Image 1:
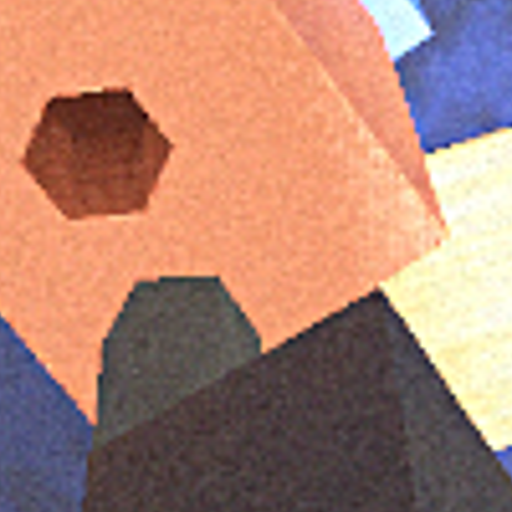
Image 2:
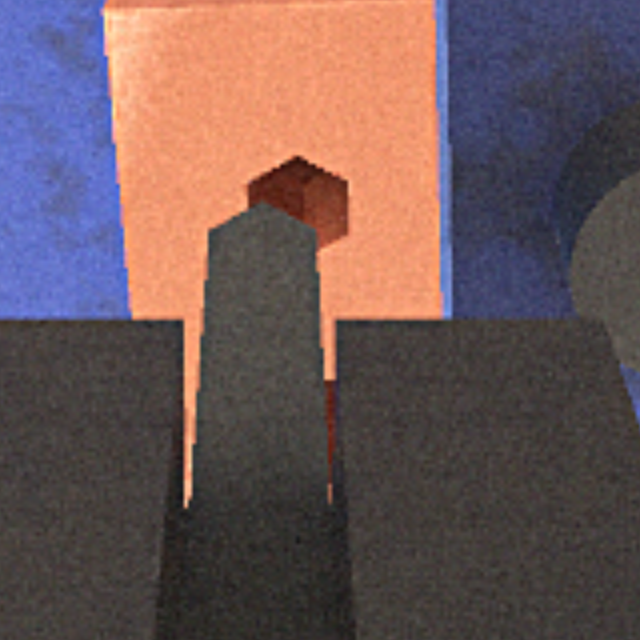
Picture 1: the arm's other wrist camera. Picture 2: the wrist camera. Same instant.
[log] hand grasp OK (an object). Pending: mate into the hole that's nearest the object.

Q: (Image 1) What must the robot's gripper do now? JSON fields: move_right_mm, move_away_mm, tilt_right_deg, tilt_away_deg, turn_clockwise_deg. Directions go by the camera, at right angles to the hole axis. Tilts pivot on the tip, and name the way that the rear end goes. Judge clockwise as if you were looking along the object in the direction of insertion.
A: {"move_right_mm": -4.1, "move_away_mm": -2.9, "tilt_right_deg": 2, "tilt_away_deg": -1, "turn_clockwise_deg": -3}
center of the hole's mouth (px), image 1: (97, 156)
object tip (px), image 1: (181, 336)
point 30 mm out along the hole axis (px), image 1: (83, 433)
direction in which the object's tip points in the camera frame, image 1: [0.00, -0.36, 0.93]
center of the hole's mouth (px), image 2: (298, 210)
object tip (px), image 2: (262, 255)
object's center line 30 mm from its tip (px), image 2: (259, 585)
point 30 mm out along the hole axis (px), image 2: (285, 470)
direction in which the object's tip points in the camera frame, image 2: [0.00, -0.36, 0.93]
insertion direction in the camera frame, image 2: [0.04, -0.36, 0.93]
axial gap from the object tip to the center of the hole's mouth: 0.015 m
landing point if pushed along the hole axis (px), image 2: (272, 146)
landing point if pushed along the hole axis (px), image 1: (175, 209)

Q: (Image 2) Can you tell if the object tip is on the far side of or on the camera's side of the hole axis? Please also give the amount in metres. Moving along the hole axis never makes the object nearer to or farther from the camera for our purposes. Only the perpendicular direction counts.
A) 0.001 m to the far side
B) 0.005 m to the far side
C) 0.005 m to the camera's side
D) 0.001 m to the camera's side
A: C

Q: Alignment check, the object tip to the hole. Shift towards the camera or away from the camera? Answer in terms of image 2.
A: away
